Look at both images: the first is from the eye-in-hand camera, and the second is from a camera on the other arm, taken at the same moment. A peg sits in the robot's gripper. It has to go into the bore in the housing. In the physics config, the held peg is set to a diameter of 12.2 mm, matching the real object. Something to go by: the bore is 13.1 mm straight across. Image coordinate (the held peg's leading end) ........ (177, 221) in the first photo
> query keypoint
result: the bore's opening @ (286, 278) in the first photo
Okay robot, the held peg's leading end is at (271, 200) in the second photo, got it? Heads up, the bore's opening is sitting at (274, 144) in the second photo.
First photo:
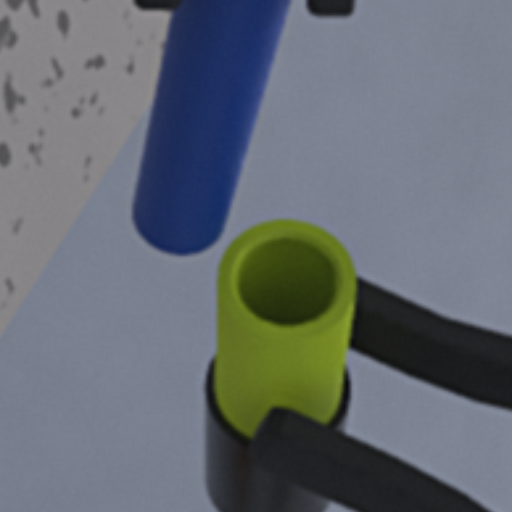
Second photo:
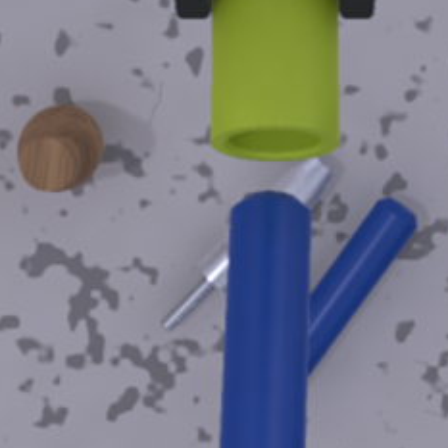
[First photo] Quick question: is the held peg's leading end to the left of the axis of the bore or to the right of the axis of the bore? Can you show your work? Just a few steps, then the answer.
Tip at (177, 221), bore at (286, 278)
Gap along the axis ≈ 4.3 mm
Pushed straight in, it lands at (177, 238)
Its miss has a component of 110.5 px left
Scale that way ≈ 7.72 px/mm
Offset = 110.5 / 7.72 = 14.3 mm
So: left
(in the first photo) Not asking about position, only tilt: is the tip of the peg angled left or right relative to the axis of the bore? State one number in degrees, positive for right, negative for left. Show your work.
Tip at (177, 221)
30 mm back along its center line: (209, 90)
If it were straight, that would be at (174, 86)
The difference has a component of 35.0 px right
At about 8.74 px/mm, that's 35.0 / 8.74 = 4.0 mm
Its tail end leans asin(4.0 / 30) = 8° that way, so its tip points left
So: -8
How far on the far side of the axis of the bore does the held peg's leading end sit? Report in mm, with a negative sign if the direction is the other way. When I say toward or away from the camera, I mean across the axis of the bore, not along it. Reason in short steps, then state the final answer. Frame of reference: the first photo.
The first photo: tip at (177, 221), bore at (286, 278)
The second photo: tip at (271, 200), bore at (274, 144)
Let g be the gap along the axis, d the offset away from the first photo's camera, and s the offset to the right in the first photo
s ≈ -14.3 mm
In the first photo it looks 6.2 mm out along the axis: 0.49 g + 0.87 d + 0.05 s = 6.2
In the second photo it looks 8.4 mm out along the axis: 0.96 g + 0.09 d - 0.27 s = 8.4
Solving: g = 4.2 mm, d = 5.6 mm
So: 5.6
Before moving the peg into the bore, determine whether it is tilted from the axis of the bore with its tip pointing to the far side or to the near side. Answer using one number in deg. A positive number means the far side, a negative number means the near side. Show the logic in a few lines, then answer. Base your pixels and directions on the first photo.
Tip at (177, 221)
30 mm back along its center line: (209, 90)
If it were straight, that would be at (174, 86)
The difference has a component of 2.4 px to the near side
At about 7.17 px/mm, that's 2.4 / 7.17 = 0.3 mm
Its tail end leans asin(0.3 / 30) = 1° that way, so its tip points to the far side
So: 1
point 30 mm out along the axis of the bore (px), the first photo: (297, 150)
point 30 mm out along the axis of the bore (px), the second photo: (274, 358)
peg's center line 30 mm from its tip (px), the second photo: (264, 396)
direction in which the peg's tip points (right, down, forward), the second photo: [0.03, -0.94, 0.34]
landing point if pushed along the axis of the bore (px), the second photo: (271, 172)
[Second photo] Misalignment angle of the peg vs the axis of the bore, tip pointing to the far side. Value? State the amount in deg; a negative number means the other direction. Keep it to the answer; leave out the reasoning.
7
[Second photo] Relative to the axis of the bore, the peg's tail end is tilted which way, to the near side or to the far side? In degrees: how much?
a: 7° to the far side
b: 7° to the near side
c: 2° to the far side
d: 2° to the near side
b
